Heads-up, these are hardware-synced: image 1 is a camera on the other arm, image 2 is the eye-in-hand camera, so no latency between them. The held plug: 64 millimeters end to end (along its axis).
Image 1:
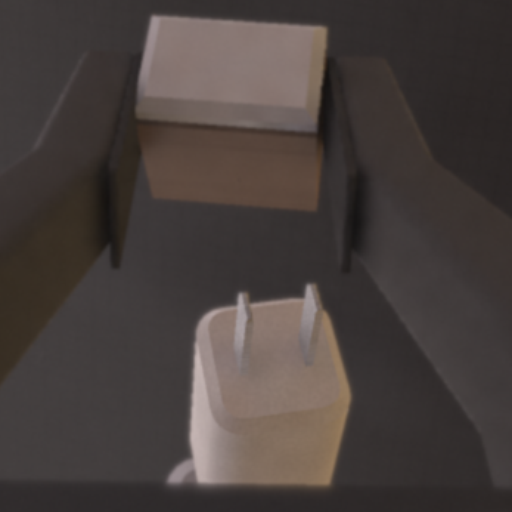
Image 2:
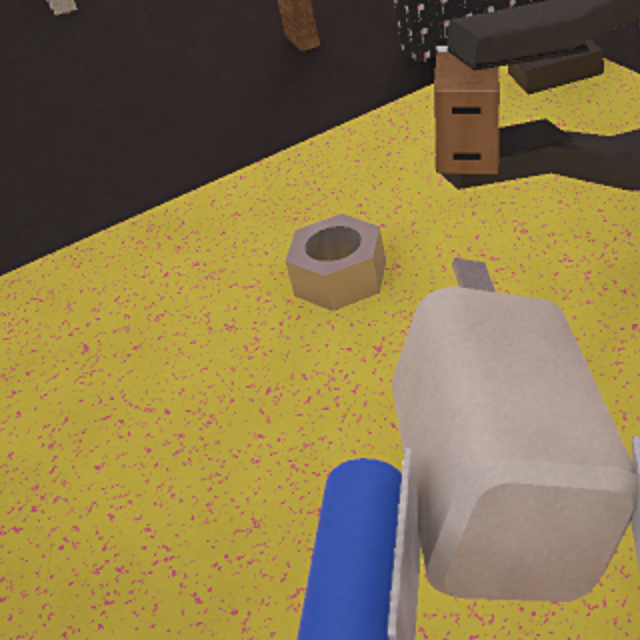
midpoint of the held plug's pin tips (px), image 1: [281, 301]
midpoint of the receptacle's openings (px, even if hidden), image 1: [240, 159]
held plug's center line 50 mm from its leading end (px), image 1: [261, 438]
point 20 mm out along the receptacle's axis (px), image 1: [247, 224]
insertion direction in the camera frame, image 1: [-0.04, -0.56, -0.83]
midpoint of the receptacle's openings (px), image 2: [466, 133]
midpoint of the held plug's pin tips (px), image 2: [458, 289]
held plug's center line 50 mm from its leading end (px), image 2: [516, 475]
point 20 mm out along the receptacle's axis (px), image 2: [465, 181]
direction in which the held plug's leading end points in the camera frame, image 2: [-0.21, -0.49, 0.84]
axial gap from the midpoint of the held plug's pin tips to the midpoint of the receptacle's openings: 51.0 mm
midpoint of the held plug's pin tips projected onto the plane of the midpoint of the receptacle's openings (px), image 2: [462, 149]
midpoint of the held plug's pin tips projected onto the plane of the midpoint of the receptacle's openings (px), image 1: [272, 155]

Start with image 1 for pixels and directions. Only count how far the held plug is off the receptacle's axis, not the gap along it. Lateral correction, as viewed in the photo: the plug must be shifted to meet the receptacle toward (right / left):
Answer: Left

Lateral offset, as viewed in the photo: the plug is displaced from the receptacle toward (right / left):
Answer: Right

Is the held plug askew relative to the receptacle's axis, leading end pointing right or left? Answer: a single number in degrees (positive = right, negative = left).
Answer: 7

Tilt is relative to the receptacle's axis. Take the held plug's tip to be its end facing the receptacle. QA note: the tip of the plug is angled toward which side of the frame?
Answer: Right

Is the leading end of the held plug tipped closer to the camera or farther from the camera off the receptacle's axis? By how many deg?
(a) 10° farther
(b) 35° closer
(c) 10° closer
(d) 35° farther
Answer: a

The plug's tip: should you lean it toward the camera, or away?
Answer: toward

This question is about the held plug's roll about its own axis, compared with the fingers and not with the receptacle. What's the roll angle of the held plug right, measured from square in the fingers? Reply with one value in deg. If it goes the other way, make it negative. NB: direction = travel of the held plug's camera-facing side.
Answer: 21

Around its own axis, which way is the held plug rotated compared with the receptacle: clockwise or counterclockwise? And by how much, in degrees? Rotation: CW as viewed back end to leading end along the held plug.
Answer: clockwise, 18°

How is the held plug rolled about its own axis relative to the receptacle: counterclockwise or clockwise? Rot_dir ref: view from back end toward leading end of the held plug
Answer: clockwise
